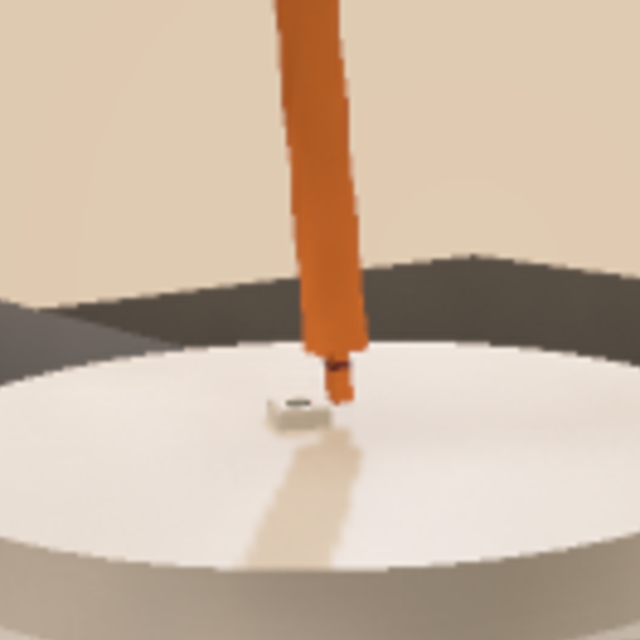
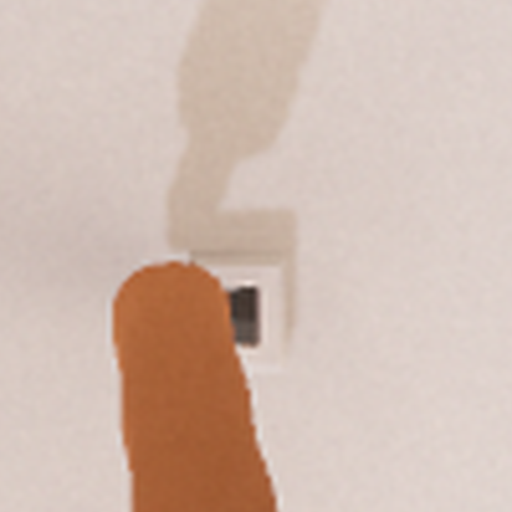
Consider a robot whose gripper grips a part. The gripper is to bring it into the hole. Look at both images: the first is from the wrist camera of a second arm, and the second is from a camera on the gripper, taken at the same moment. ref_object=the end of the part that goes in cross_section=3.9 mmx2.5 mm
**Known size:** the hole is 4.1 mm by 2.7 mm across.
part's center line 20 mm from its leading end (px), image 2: (185, 411)
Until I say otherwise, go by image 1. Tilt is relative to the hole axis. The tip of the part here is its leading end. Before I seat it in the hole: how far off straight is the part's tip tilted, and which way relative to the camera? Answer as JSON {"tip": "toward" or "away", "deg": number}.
{"tip": "toward", "deg": 3}
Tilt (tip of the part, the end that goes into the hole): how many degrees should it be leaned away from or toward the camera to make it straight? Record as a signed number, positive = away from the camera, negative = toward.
3°
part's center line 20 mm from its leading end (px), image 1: (325, 227)
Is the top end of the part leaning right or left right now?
Left
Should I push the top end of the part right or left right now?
Right
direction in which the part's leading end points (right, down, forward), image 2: [-0.11, -0.25, 0.96]
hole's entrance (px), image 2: (237, 316)
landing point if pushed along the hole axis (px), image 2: (165, 289)
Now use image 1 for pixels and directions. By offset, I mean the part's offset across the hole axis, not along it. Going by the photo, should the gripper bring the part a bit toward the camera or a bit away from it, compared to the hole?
A bit away from the camera, 1 mm.
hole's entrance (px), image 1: (298, 403)
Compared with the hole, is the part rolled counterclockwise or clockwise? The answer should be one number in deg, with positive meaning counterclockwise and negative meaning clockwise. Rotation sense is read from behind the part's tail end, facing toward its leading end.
0
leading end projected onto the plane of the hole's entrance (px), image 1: (340, 403)
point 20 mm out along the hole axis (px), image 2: (245, 418)
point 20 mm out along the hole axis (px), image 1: (296, 229)
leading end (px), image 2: (165, 290)
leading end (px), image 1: (340, 400)
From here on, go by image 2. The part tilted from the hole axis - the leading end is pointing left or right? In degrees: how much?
4° left
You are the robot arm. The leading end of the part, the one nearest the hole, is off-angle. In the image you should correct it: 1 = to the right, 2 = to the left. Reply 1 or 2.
1
